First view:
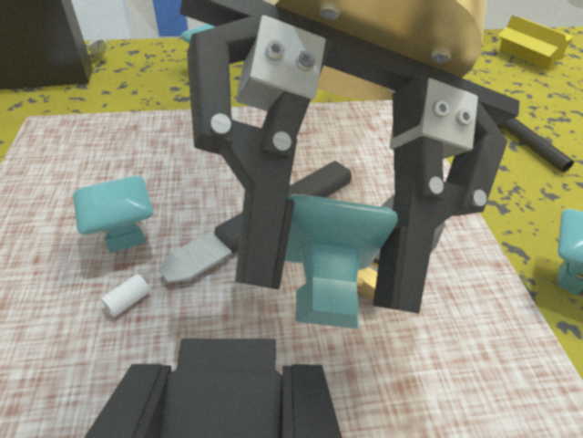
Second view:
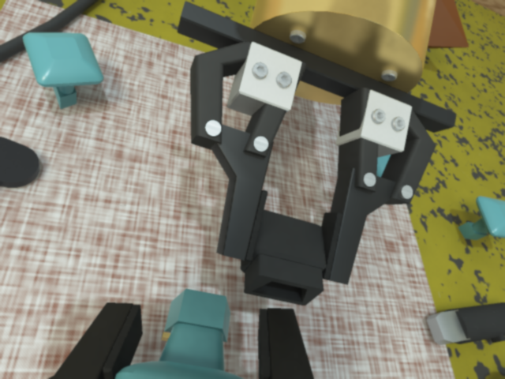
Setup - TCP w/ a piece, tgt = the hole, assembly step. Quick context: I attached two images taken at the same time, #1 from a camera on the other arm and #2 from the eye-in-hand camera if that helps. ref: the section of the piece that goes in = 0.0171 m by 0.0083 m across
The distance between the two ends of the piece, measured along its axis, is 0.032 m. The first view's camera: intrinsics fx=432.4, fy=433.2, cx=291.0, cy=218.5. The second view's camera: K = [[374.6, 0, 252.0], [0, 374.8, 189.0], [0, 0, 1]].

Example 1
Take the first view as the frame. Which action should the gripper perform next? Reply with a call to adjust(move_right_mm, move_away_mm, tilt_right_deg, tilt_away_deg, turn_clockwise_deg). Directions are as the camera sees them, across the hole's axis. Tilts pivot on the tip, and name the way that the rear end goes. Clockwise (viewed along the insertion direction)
adjust(-24.7, -0.1, -3, 0, 8)
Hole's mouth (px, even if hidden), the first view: (230, 348)
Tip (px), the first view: (331, 319)
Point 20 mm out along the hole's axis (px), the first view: (236, 275)
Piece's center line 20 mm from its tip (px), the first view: (330, 252)
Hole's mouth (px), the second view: (283, 291)
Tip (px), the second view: (203, 298)
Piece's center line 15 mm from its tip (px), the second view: (193, 354)
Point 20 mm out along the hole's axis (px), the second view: (285, 359)
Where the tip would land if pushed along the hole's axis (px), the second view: (206, 274)
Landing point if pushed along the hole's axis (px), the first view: (333, 348)
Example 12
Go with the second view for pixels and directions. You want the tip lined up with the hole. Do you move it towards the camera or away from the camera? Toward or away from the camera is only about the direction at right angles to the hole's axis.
Away
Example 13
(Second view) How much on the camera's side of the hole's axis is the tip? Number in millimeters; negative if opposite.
+8.8
